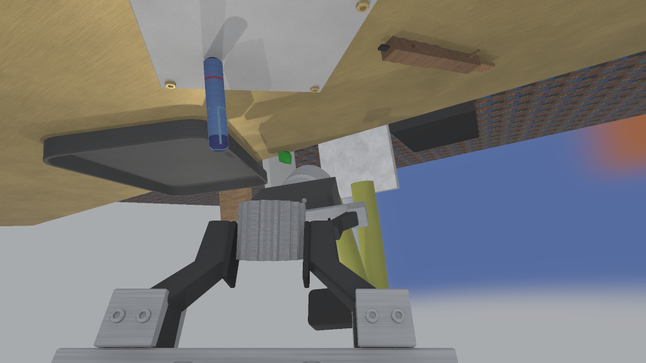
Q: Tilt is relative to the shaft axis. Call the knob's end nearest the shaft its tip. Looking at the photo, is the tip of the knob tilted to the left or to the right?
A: To the right.
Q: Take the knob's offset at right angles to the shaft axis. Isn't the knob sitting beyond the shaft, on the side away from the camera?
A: No
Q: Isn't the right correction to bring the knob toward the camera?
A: No
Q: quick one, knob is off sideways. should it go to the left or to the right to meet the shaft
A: to the left
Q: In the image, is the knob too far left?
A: No
